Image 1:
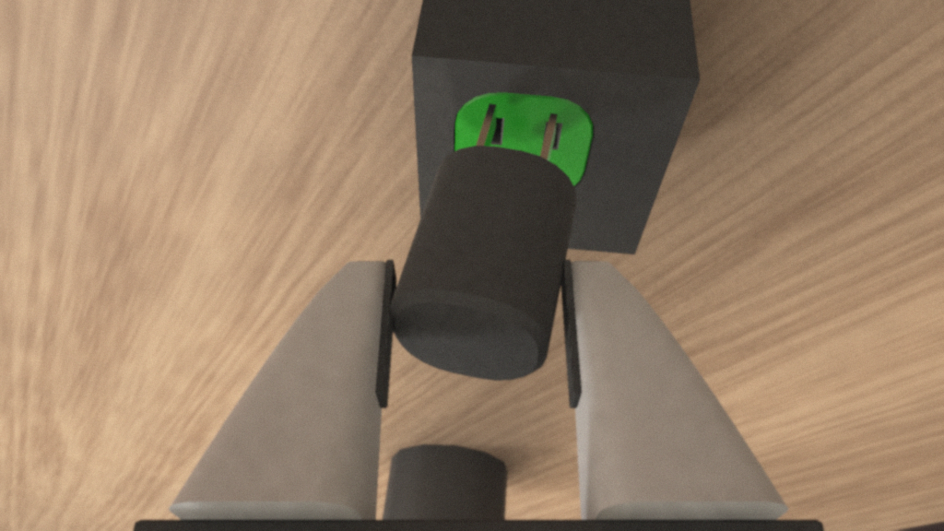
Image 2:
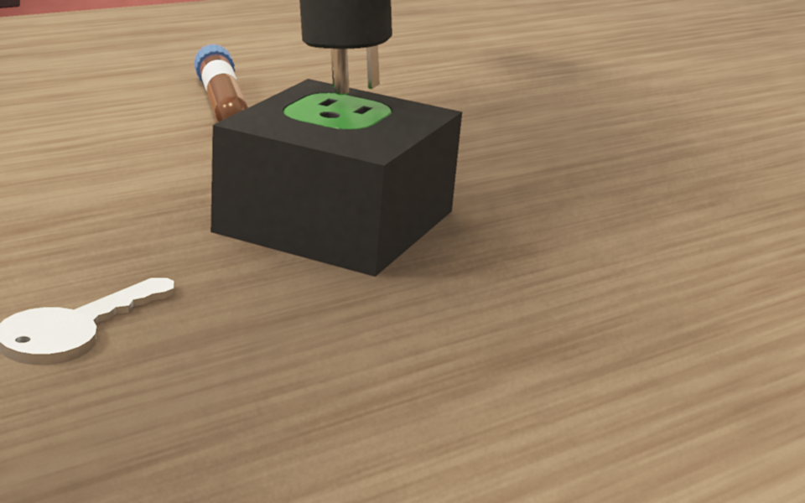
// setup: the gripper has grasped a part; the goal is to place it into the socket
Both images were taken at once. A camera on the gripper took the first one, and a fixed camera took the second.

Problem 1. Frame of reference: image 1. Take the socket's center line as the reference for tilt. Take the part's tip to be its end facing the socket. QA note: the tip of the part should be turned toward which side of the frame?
Left
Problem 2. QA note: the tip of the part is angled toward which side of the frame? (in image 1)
Right
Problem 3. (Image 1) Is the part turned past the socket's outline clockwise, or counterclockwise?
counterclockwise
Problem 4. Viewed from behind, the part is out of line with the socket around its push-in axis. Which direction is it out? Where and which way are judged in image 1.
Counterclockwise
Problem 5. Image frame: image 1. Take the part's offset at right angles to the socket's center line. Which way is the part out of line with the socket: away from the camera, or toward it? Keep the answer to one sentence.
It is out of line toward the camera.
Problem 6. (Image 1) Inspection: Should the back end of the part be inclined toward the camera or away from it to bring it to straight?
The back end should be inclined 2° away from the camera.
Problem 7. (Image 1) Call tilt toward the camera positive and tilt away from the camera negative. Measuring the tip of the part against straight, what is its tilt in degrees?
-2°
